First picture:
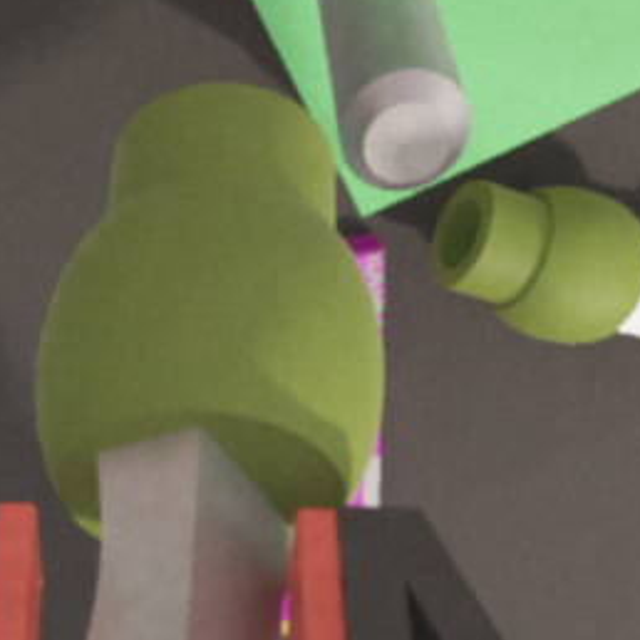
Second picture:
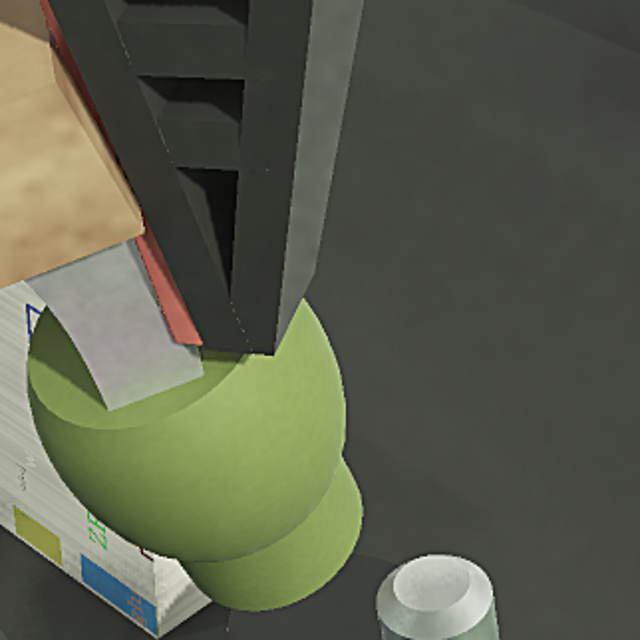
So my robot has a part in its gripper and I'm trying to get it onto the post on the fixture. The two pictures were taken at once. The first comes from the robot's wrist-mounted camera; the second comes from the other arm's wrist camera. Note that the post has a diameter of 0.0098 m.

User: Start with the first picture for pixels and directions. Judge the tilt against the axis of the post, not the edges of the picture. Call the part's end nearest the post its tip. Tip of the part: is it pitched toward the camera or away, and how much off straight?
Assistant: Toward, 14°
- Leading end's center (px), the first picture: (223, 169)
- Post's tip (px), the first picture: (407, 143)
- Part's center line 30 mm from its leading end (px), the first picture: (199, 521)
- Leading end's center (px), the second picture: (272, 528)
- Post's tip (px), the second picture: (431, 582)
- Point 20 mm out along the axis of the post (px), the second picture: (399, 397)
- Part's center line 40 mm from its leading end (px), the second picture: (73, 213)
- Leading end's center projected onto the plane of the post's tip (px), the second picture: (280, 560)
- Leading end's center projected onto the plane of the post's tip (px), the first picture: (222, 142)
